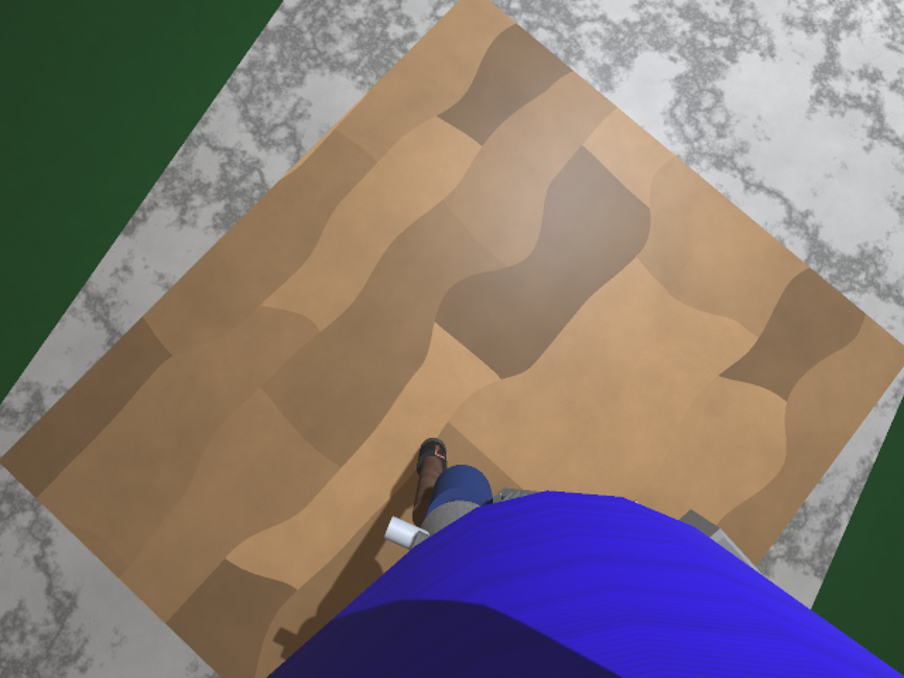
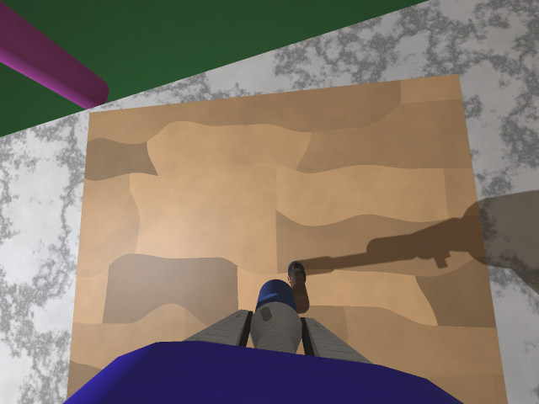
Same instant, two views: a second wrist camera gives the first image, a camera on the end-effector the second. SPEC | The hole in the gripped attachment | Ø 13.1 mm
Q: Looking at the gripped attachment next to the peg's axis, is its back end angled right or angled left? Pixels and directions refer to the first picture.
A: left
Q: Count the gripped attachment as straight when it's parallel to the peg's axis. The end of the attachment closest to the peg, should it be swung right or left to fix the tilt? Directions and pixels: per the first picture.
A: It should be swung left.
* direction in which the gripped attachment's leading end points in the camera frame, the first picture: [0.05, 0.07, 1.00]
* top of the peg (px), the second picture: (299, 303)
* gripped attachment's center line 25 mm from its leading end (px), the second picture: (276, 315)
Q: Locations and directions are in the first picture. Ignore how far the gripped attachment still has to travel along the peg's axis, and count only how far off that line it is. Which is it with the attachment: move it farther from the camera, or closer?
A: Move it farther from the camera, 8 mm.
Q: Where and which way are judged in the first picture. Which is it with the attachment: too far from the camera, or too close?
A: Too close to the camera, 8 mm.
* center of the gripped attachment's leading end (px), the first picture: (462, 494)
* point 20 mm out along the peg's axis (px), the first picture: (426, 541)
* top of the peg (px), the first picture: (428, 515)
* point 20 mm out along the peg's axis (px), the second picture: (301, 317)
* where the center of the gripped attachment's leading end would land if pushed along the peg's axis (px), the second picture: (276, 296)
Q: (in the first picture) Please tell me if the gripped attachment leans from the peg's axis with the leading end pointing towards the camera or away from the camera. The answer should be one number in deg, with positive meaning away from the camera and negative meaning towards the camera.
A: -1
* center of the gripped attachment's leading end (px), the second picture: (276, 296)
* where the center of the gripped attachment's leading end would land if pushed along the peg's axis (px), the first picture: (462, 493)
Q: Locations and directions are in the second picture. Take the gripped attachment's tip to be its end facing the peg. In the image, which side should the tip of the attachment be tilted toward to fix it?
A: Right
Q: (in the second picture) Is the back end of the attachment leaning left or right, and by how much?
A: Right, 4°
